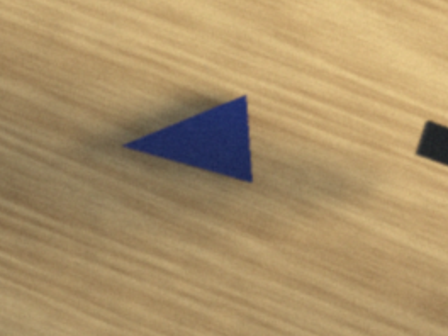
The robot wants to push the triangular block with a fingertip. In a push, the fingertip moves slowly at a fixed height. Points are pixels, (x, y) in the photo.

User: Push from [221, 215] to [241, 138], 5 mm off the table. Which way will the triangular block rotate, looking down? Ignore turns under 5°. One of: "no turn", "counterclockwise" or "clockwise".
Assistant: counterclockwise
